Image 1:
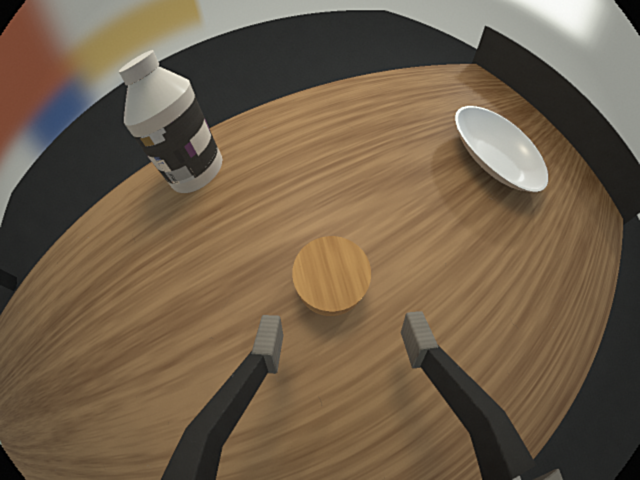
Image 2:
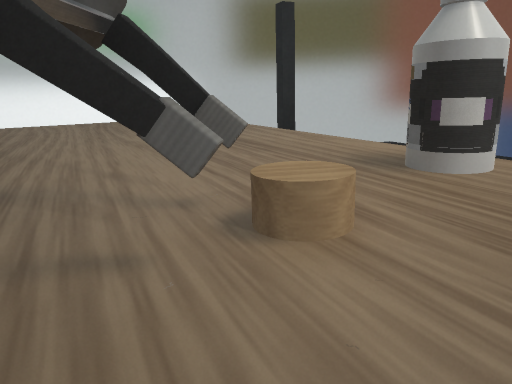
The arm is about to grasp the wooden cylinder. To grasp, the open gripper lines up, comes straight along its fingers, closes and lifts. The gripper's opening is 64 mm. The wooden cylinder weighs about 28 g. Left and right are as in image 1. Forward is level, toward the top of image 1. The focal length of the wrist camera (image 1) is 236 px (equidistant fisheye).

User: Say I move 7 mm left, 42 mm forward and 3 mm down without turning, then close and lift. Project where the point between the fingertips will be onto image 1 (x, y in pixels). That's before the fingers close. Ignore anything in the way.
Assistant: (329, 254)

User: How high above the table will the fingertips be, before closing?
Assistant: 35 mm

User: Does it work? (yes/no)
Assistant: no
